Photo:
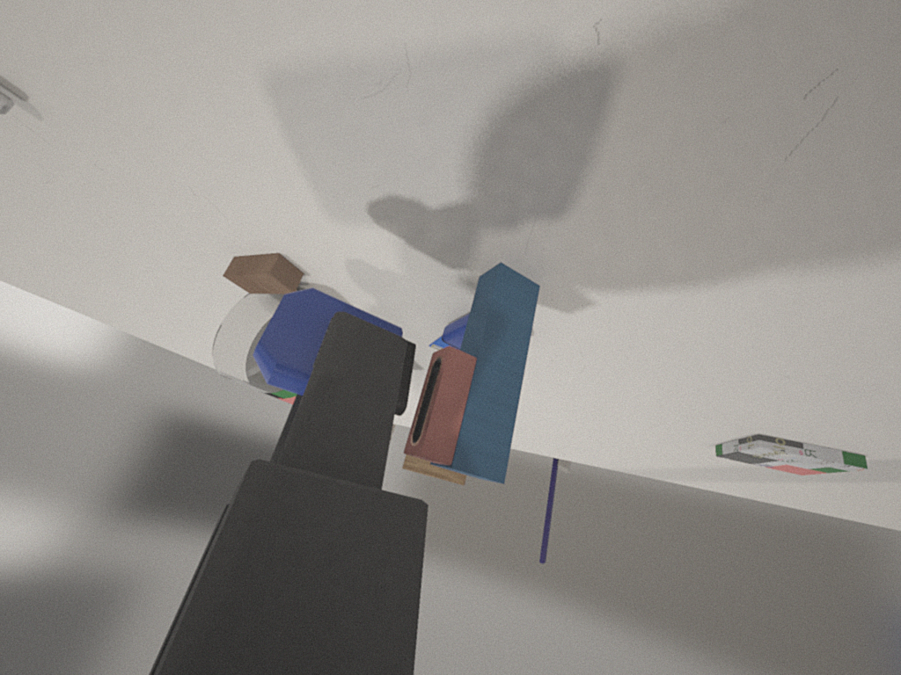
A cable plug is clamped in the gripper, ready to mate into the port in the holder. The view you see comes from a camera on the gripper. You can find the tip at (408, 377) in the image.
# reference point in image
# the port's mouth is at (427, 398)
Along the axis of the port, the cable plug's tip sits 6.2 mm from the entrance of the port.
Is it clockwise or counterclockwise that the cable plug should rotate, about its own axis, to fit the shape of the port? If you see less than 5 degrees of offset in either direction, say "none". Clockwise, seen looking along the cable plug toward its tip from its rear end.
Clockwise
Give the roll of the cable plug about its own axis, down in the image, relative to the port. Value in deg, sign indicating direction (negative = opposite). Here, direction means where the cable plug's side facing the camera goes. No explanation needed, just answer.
-21.8
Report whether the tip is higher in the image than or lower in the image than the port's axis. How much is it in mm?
4.0 mm higher
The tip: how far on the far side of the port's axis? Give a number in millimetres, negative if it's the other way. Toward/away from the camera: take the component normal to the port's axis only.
6.0
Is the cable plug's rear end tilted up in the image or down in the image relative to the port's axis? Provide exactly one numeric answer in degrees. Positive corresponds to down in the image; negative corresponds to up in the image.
0.0
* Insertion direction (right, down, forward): [0.84, 0.39, 0.38]
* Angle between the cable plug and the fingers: 90.0 degrees
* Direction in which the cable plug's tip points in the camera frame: [0.84, 0.39, 0.38]
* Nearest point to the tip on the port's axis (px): (409, 392)
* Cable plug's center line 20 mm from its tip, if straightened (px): (349, 354)
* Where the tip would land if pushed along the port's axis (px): (425, 384)
